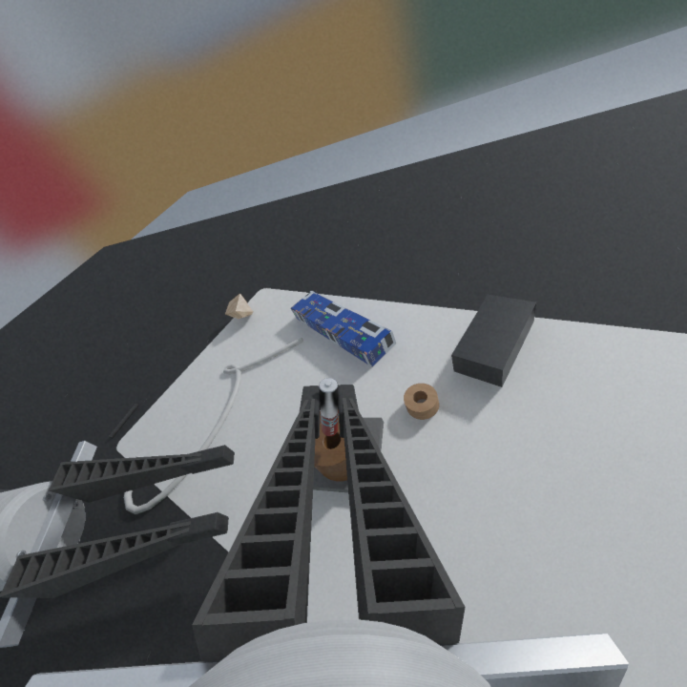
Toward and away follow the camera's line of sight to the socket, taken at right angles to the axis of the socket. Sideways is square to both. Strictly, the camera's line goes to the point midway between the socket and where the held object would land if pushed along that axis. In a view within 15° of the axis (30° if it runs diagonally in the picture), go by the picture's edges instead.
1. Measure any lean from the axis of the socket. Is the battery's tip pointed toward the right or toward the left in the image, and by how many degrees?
Toward the left, 19°
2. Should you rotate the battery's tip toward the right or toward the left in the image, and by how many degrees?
Toward the right, 19°
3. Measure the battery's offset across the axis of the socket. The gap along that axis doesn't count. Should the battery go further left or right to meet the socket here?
left
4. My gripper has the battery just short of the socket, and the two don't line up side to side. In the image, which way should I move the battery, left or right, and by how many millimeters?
Left, 3 mm
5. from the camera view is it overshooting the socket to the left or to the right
to the right
